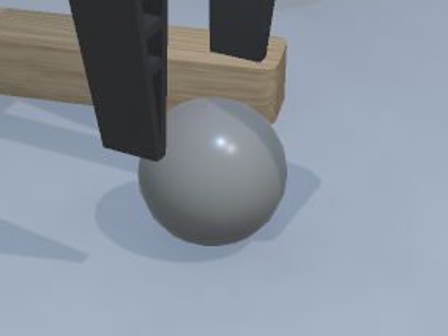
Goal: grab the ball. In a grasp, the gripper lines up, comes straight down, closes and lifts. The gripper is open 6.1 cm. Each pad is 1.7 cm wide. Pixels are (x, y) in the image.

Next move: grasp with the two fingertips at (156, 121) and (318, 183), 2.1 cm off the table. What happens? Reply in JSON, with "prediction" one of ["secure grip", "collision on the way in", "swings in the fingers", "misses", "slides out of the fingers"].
{"prediction": "secure grip"}
